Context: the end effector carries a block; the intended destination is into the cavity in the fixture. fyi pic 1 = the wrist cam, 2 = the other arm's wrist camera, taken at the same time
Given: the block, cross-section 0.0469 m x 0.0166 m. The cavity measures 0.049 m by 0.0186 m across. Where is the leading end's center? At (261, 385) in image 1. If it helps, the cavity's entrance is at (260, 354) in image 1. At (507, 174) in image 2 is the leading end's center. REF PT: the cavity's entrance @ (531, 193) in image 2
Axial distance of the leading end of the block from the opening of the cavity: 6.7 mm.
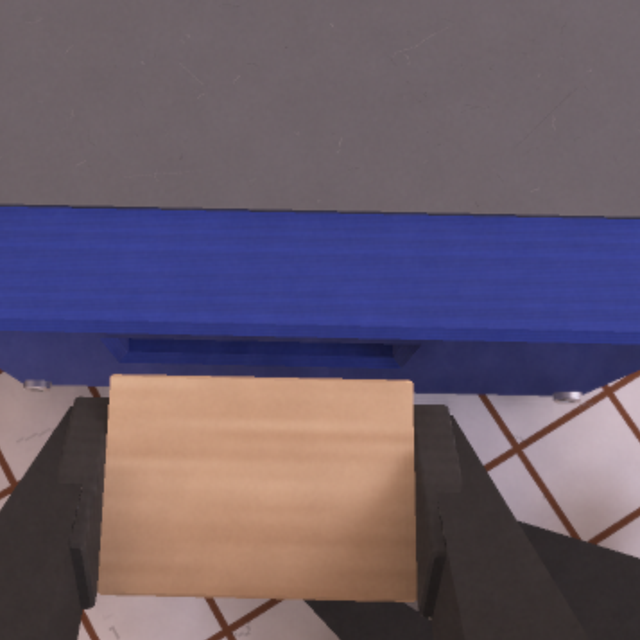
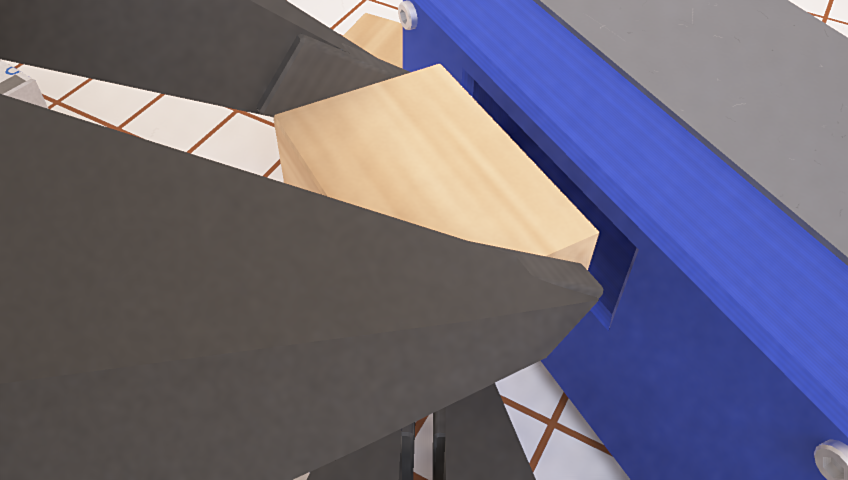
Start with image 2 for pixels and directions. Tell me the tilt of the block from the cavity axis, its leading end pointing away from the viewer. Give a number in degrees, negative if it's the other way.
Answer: 0
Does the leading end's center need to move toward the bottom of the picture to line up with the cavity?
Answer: yes
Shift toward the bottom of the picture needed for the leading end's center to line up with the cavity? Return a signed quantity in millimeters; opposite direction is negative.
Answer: 4.7
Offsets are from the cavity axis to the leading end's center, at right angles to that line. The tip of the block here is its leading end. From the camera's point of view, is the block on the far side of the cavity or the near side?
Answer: The near side
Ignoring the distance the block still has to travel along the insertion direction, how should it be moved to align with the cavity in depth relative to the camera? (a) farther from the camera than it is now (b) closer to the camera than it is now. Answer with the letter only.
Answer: a
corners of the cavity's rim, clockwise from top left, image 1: (111, 340), (408, 346), (393, 366), (127, 361)
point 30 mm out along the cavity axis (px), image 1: (256, 531)
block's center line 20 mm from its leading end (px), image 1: (258, 510)
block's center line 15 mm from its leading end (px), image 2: (431, 203)
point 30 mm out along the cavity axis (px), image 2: (387, 250)
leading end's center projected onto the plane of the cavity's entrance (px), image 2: (539, 162)
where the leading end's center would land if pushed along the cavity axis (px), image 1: (262, 345)
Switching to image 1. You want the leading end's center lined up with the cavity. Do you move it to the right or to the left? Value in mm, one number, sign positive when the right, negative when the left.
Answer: -0.4
